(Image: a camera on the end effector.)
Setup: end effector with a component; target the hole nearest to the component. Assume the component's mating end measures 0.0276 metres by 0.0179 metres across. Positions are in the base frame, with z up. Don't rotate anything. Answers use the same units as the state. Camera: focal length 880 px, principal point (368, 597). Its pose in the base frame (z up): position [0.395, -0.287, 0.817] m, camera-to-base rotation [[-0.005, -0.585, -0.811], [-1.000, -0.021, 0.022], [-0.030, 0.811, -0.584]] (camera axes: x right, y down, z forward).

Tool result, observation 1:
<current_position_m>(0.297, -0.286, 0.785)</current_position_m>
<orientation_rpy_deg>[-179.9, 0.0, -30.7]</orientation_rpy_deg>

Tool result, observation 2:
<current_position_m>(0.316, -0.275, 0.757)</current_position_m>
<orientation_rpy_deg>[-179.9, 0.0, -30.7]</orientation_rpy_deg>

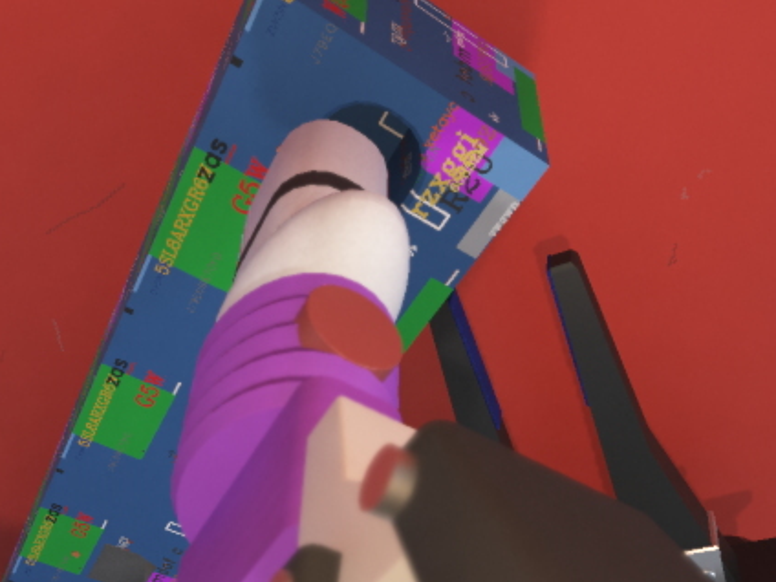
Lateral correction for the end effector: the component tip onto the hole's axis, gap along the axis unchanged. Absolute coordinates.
(0.311, -0.280, 0.757)

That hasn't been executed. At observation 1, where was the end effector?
(0.297, -0.286, 0.785)

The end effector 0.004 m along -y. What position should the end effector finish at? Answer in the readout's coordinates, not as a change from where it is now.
(0.316, -0.279, 0.757)
